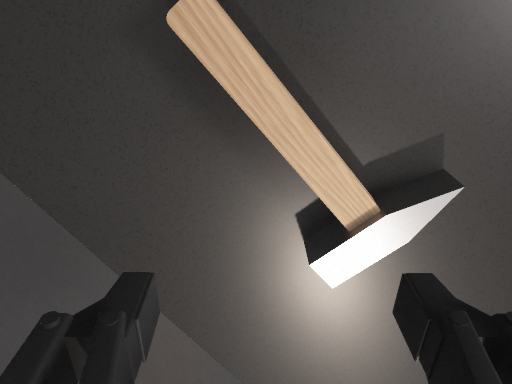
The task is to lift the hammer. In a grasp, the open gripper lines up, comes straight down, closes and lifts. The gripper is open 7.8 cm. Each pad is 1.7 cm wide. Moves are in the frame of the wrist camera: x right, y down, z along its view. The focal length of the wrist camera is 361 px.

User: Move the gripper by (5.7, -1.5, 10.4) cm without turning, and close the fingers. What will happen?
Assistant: It's held firmly, and lifts cleanly.

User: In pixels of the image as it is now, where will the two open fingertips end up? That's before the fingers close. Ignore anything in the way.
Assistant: (297, 221) and (423, 222)

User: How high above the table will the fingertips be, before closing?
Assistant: 1.3 cm

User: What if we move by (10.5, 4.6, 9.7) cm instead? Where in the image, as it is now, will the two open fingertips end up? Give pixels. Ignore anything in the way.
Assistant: (380, 324) and (509, 324)

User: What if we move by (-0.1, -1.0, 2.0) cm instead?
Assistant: (170, 250) and (374, 251)

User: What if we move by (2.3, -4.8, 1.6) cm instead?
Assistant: (231, 149) and (441, 151)

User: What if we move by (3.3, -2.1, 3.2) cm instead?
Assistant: (259, 220) and (446, 221)

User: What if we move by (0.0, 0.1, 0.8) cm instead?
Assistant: (162, 288) and (387, 289)
